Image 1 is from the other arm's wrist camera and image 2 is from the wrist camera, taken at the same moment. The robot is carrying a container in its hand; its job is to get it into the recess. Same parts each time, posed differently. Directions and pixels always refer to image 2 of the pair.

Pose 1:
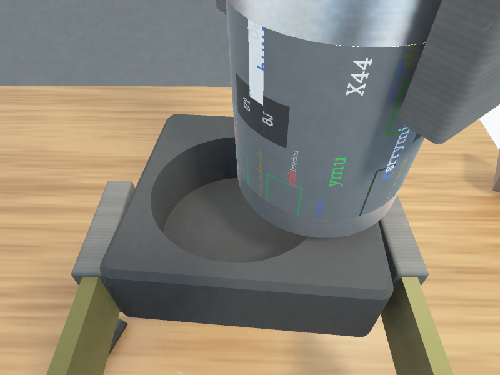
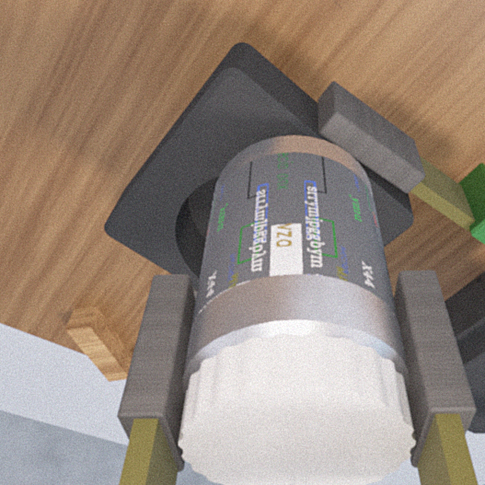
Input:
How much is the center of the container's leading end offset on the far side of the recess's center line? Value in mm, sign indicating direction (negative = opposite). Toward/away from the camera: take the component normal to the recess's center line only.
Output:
-23.5
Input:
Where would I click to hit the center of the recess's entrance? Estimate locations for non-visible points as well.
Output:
(256, 242)
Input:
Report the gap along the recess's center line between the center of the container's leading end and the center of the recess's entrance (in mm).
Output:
5.1 mm

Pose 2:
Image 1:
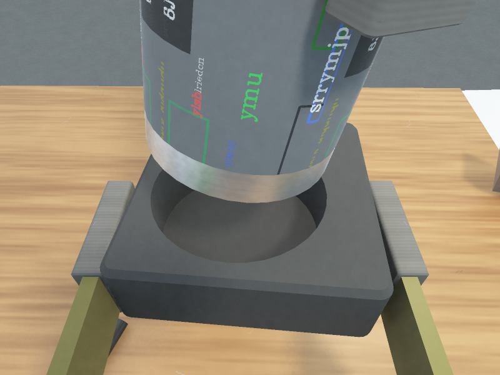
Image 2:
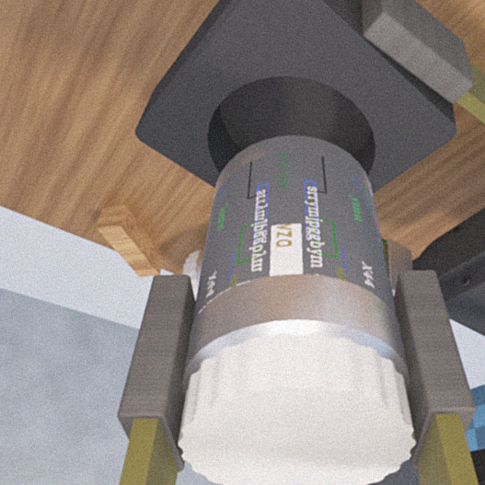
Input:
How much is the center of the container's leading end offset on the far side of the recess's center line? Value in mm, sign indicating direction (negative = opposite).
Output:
1.3
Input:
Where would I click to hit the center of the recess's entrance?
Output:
(290, 151)
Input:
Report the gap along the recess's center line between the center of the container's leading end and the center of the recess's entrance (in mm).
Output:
23.4 mm

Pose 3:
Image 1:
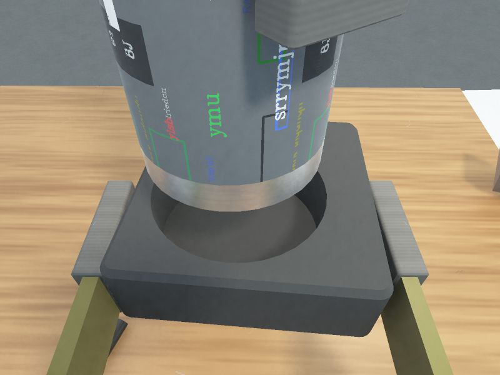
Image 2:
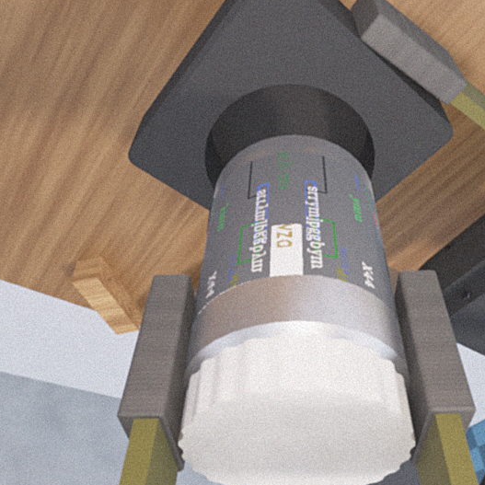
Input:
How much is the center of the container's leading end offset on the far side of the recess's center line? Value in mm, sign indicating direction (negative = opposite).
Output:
2.3
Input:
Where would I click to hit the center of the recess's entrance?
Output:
(289, 165)
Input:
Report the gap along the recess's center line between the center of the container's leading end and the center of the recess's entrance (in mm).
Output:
18.0 mm
